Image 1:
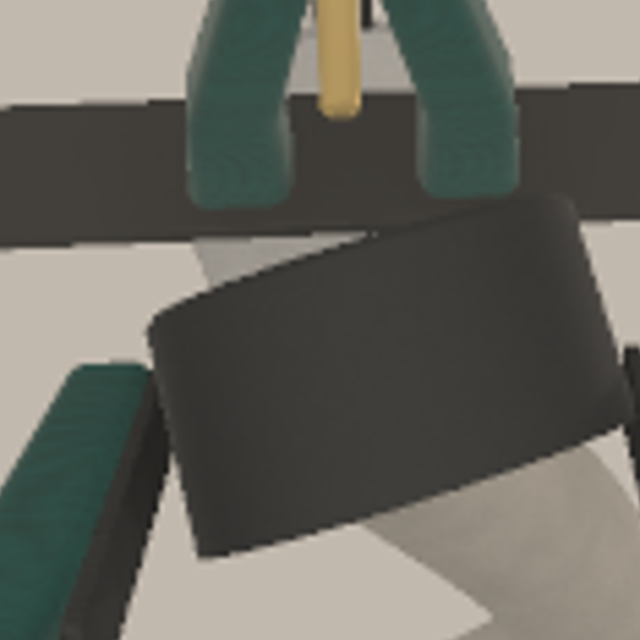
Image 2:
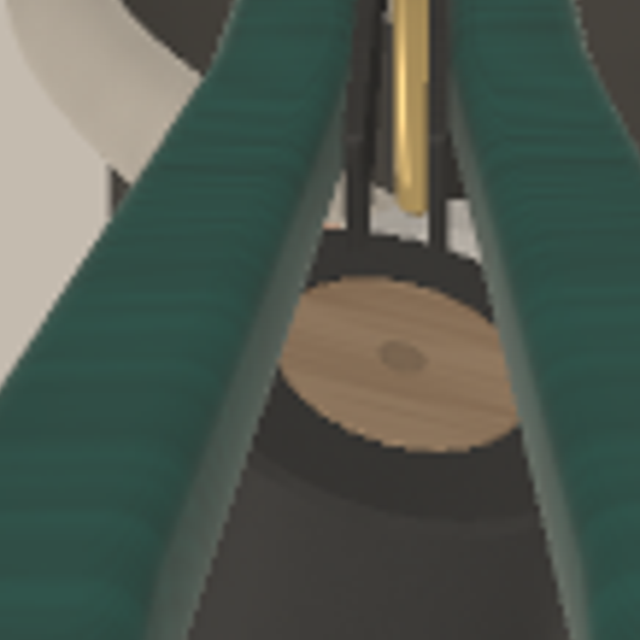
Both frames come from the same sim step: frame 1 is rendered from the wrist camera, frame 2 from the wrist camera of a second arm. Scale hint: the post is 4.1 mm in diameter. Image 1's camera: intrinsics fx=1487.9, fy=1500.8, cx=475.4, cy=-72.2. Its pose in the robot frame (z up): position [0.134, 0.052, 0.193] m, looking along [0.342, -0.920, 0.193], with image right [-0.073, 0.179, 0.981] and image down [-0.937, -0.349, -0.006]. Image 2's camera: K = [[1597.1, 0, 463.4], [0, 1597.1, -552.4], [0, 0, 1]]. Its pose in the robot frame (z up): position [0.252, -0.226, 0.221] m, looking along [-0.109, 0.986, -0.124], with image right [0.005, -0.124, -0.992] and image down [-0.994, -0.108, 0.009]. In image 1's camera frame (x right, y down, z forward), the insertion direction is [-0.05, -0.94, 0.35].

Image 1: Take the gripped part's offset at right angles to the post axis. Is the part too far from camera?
Yes
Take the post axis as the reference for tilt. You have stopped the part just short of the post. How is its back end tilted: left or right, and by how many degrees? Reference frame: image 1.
Right, 14°
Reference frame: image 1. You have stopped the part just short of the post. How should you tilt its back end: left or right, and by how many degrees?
Left, 14°
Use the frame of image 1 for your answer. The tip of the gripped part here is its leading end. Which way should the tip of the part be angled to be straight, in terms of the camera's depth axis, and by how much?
Away from the camera, 3°
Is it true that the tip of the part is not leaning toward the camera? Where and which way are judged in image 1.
No
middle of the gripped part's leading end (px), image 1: (361, 258)
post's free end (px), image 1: (340, 116)
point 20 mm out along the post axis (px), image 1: (345, 331)
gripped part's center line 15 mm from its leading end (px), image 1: (404, 419)
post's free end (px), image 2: (417, 208)
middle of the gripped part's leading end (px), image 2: (402, 357)
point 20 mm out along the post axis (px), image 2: (421, 411)
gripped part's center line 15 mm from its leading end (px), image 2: (365, 511)
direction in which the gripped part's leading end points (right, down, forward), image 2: [0.22, -0.97, -0.05]
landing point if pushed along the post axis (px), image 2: (399, 220)
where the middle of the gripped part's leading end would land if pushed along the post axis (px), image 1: (357, 120)
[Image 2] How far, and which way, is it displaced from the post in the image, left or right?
2 mm left
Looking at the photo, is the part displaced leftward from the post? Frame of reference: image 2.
Yes
